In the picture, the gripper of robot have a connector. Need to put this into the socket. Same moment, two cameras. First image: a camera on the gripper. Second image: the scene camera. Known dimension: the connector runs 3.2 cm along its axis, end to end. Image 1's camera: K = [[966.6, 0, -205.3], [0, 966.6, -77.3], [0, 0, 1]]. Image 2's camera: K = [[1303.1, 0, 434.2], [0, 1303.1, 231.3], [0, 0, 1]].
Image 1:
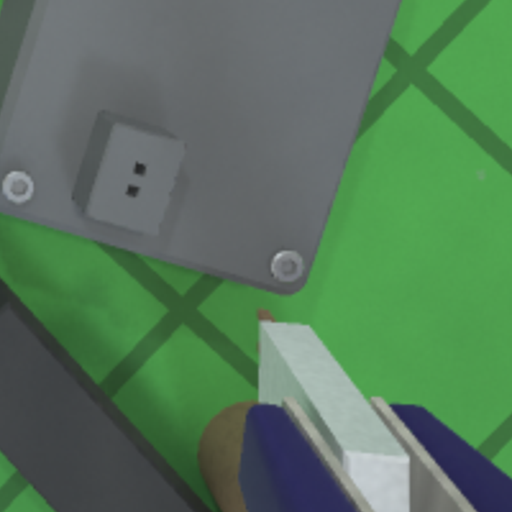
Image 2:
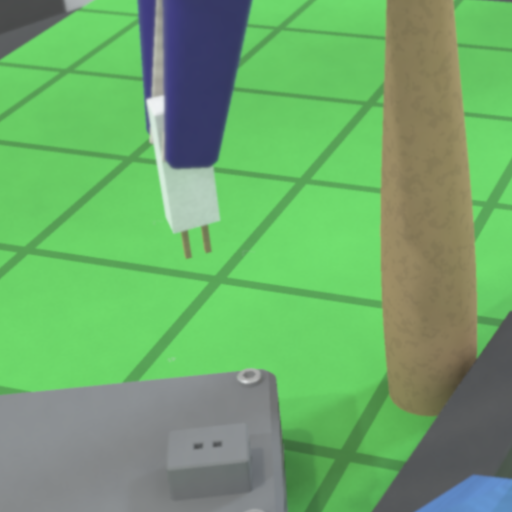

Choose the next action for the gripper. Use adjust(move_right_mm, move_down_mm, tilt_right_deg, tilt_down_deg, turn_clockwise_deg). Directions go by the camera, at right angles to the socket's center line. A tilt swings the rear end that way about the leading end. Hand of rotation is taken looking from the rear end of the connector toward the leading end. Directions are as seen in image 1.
adjust(1.1, -2.8, 12, 3, 17)
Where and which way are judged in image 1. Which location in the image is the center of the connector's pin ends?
[262, 330]
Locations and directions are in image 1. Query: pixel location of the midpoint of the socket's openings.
[136, 180]
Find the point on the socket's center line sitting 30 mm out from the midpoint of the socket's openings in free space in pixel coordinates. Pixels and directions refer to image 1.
[226, 262]
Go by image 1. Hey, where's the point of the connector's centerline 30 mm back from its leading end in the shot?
[365, 491]
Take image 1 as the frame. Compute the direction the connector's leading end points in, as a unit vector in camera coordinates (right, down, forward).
[0.21, 0.00, 0.98]
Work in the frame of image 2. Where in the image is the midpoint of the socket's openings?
[207, 444]
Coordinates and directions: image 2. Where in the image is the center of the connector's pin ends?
[198, 253]
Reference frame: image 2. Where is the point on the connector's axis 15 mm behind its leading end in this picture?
[188, 186]
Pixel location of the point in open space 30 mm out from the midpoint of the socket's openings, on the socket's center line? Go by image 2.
[188, 310]
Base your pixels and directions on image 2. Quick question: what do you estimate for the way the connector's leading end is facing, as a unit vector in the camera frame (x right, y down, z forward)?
[-0.01, 0.74, 0.67]
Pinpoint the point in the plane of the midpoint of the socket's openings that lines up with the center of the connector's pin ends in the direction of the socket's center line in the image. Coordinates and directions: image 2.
[223, 443]
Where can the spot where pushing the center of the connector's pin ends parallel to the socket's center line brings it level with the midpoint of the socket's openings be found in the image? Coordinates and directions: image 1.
[129, 198]
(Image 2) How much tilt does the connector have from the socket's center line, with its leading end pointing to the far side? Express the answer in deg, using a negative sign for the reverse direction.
12
